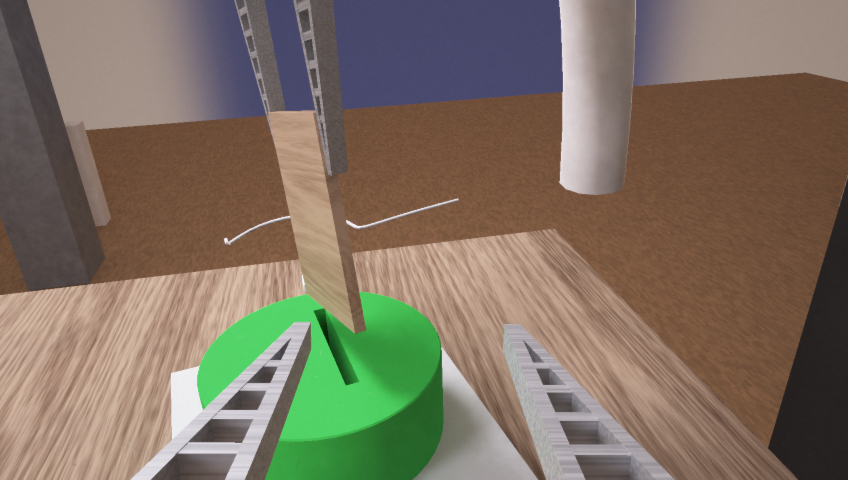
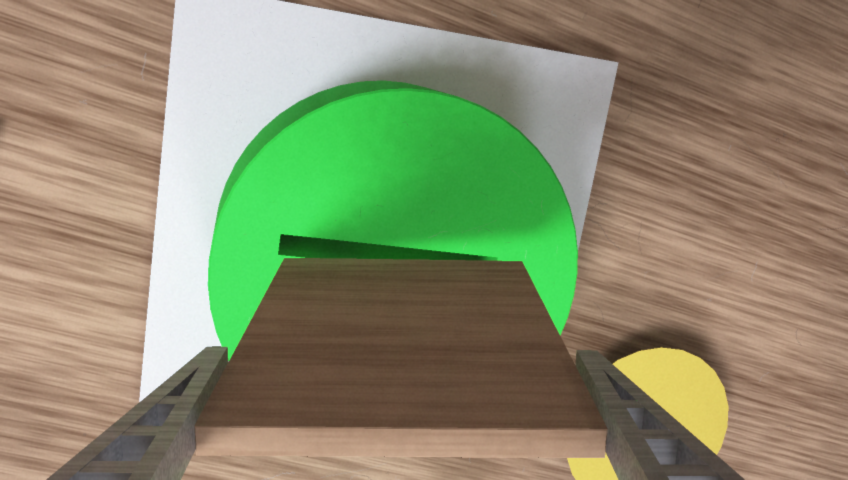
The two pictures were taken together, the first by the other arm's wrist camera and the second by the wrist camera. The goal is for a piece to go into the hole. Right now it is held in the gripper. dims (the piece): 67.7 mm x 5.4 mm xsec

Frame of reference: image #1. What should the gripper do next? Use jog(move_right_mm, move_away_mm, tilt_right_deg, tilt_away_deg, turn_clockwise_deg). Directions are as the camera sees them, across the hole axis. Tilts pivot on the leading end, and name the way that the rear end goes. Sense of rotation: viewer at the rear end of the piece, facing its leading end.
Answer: jog(-1.6, -0.4, 4, -10, 8)
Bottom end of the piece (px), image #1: (333, 310)
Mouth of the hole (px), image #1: (334, 342)
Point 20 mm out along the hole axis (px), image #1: (330, 309)
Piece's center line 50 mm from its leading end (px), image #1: (314, 212)
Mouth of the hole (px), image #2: (391, 256)
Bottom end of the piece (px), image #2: (403, 268)
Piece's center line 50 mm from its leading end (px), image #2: (403, 335)
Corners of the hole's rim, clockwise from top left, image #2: (280, 233), (498, 257), (494, 276), (277, 254)
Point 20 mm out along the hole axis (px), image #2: (403, 275)
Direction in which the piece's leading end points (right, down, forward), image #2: [-0.02, -0.26, 0.96]
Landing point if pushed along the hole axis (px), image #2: (392, 251)
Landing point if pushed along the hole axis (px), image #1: (337, 341)
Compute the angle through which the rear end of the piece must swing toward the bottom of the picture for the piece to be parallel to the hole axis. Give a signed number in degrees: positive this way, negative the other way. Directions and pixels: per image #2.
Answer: 0
